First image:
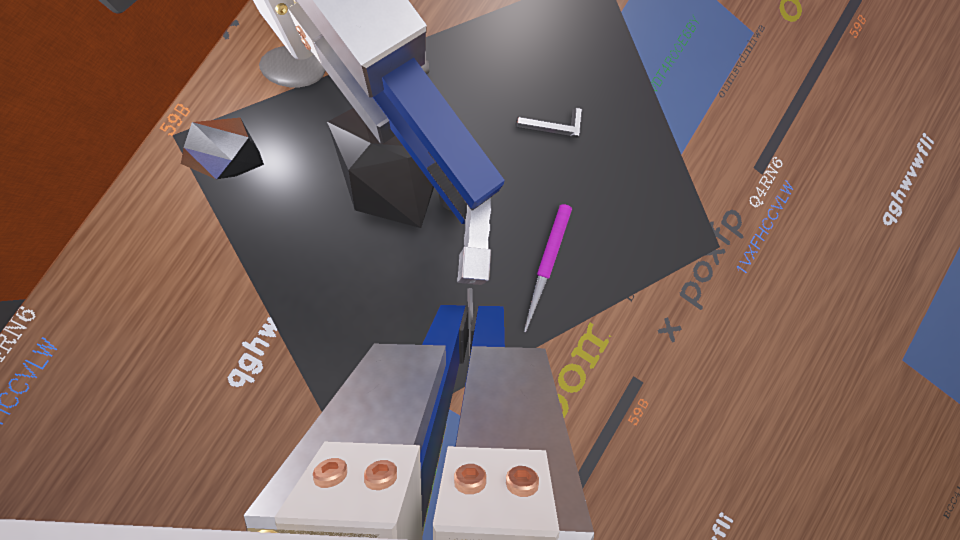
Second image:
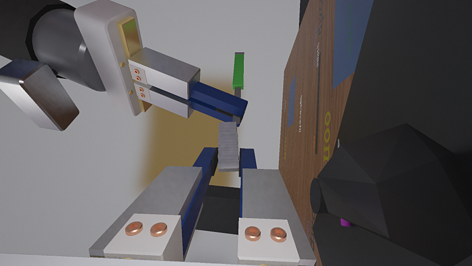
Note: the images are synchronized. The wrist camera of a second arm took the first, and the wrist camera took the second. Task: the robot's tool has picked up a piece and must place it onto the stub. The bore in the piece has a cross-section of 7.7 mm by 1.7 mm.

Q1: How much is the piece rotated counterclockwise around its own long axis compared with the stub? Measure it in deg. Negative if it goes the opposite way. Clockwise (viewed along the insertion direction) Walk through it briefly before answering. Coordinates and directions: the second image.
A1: Across its leading end, its midline runs from [219, 125] to [236, 124]
Matched to the stub, that would run from [219, 125] to [236, 124]
So it's rolled about 0°
=> 0

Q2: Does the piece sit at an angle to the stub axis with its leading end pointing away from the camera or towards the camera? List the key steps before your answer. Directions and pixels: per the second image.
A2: Leading end at [227, 125]
30 mm back along its center line: [228, 153]
If it were straight, that would be at [225, 150]
The difference has a component of 2.4 px away from the camera
At about 0.68 px/mm, that's 2.4 / 0.68 = 3.5 mm
Its rear end leans asin(3.5 / 30) = 7° that way, so its leading end points towards the camera
=> Towards

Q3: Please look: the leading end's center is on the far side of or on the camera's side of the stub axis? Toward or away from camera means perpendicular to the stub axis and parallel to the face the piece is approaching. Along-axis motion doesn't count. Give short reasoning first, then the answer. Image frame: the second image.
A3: The second image: leading end at [227, 125], stub at [236, 123]
The first image: leading end at [472, 281], stub at [469, 288]
Let g be the gap along the axis, d the offset away from the second image's camera, and s the offset to the right in the second image
s ≈ -7.7 mm
In the second image it looks 2.1 mm out along the axis: 0.72 g + 0.69 d + 0.02 s = 2.1
In the first image it looks 1.2 mm across the axis (right is positive): 1.0 d - 0.06 s = 1.2
Solving: g = 2.4 mm, d = 0.7 mm
=> Far side

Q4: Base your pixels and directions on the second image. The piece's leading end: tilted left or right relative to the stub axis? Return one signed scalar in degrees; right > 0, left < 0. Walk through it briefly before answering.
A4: Leading end at [227, 125]
30 mm back along its center line: [228, 153]
If it were straight, that would be at [225, 150]
The difference has a component of 2.8 px right
At about 1.17 px/mm, that's 2.8 / 1.17 = 2.4 mm
Its rear end leans asin(2.4 / 30) = 5° that way, so its leading end points left
=> -5

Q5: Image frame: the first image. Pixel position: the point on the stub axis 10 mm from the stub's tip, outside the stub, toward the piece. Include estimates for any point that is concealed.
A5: [468, 264]

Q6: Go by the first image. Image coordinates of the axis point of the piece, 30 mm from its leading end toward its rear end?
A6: [478, 207]

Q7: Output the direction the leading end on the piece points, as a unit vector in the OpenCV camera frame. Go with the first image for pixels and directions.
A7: [-0.07, 0.99, -0.16]

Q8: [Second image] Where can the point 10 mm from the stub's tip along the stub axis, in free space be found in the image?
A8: [235, 131]

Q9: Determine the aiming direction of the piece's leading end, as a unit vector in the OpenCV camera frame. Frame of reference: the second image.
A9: [-0.04, -0.83, 0.56]

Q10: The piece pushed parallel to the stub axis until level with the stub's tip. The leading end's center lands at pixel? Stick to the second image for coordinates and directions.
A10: [228, 123]

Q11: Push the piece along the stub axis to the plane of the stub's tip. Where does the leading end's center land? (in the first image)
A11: [472, 287]
